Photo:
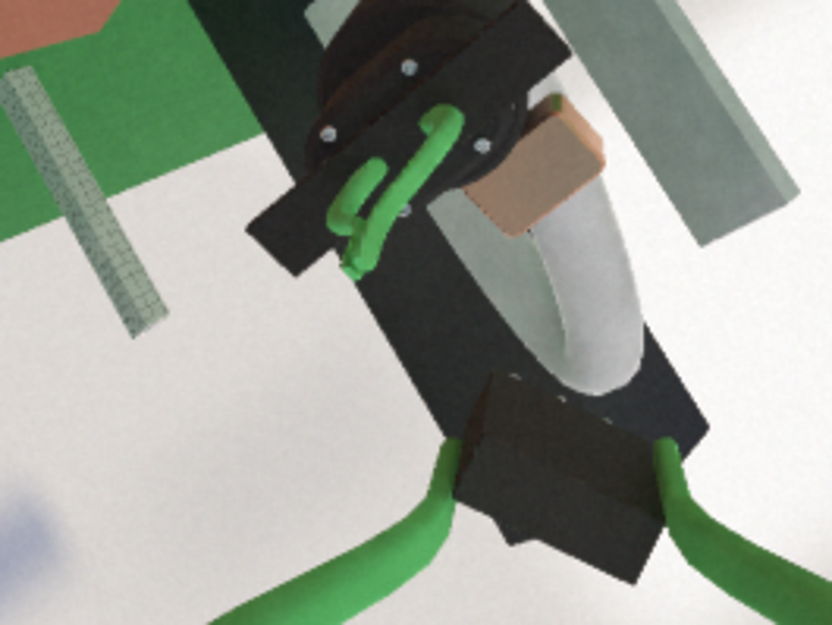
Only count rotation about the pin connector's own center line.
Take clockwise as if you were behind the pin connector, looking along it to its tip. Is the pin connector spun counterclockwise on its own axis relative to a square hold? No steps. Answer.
No
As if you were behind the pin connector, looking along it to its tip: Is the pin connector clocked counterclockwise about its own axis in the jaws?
No
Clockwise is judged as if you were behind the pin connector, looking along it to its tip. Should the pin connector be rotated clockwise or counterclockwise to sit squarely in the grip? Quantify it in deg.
26° counterclockwise
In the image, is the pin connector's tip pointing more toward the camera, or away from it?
Away
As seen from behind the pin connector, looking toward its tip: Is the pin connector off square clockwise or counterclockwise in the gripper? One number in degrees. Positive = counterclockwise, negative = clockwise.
-26
